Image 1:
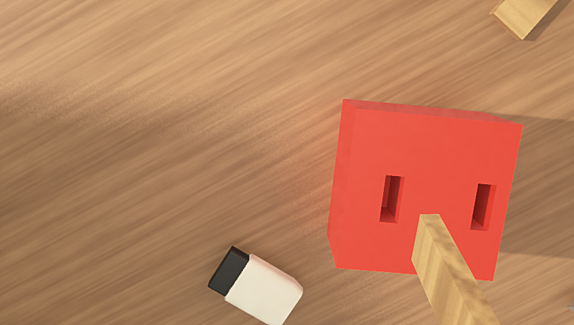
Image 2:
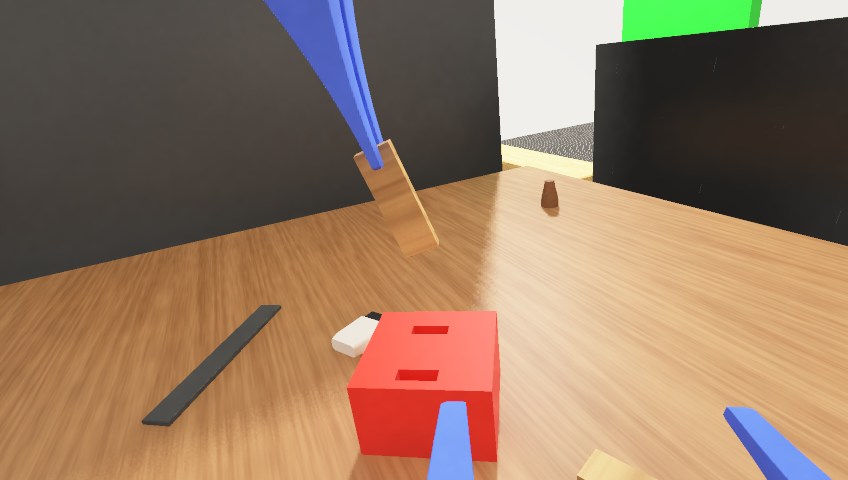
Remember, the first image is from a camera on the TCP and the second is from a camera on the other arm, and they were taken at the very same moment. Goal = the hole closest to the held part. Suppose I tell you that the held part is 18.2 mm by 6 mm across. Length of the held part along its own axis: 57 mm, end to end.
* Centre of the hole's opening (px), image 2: (430, 329)
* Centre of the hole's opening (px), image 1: (391, 199)
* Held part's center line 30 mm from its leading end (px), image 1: (457, 305)
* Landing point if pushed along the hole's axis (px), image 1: (392, 196)
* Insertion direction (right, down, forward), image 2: [0.11, 0.92, 0.37]
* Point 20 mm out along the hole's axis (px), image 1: (403, 214)
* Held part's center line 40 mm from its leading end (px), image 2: (387, 180)
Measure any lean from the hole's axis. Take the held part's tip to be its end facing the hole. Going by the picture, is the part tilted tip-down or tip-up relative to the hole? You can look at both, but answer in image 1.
tip-up
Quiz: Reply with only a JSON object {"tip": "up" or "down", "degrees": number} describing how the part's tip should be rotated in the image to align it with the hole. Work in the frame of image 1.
{"tip": "down", "degrees": 17.6}
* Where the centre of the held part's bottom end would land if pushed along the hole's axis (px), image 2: (432, 329)
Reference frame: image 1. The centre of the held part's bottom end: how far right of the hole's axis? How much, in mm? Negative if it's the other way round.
0.1
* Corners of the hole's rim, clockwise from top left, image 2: (413, 325), (449, 325), (447, 333), (410, 333)
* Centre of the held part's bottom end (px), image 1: (424, 237)
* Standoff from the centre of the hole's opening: 47.8 mm
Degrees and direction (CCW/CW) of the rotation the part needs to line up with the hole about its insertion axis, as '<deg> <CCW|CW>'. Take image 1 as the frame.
4.5 CW
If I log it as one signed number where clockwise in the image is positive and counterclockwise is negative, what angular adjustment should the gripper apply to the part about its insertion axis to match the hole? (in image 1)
4.5°
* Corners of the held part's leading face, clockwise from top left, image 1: (419, 213), (438, 213), (428, 258), (411, 259)
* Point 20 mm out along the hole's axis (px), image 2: (426, 297)
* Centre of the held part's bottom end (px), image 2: (422, 249)
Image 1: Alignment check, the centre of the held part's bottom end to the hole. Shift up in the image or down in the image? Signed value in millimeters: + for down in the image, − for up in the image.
1.5
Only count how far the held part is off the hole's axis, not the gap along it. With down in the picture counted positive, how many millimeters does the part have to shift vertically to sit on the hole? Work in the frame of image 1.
1.5 mm
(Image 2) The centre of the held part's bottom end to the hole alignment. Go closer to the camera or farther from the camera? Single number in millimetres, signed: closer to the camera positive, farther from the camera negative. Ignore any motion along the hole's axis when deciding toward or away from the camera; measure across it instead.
-0.3
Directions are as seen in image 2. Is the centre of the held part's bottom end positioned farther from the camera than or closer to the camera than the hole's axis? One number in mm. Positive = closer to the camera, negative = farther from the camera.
0.3
